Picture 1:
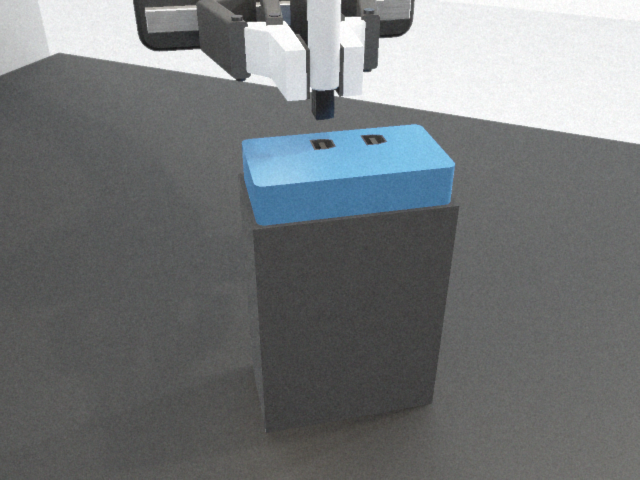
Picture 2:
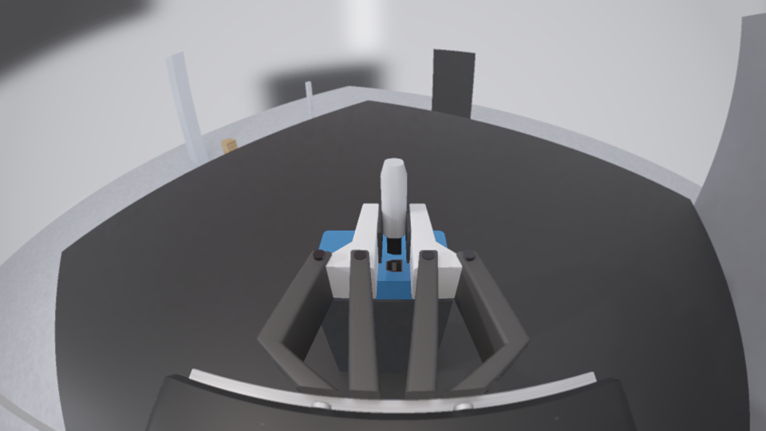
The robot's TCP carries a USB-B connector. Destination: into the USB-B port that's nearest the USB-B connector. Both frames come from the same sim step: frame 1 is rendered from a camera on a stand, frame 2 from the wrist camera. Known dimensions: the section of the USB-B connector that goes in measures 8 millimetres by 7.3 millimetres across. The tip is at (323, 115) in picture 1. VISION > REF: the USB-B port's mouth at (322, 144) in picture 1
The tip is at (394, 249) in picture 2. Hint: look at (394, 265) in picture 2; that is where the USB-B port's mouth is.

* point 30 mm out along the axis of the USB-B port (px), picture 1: (323, 69)
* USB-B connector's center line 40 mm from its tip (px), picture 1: (324, 7)
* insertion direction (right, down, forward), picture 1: [-0.01, 0.83, 0.55]
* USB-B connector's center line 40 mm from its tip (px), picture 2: (393, 181)
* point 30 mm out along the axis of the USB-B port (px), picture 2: (394, 221)
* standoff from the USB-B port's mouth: 11.8 mm
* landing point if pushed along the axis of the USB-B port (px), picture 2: (394, 265)
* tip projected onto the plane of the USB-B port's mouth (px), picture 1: (323, 144)
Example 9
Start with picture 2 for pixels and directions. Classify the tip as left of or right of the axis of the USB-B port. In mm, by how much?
0.0 mm
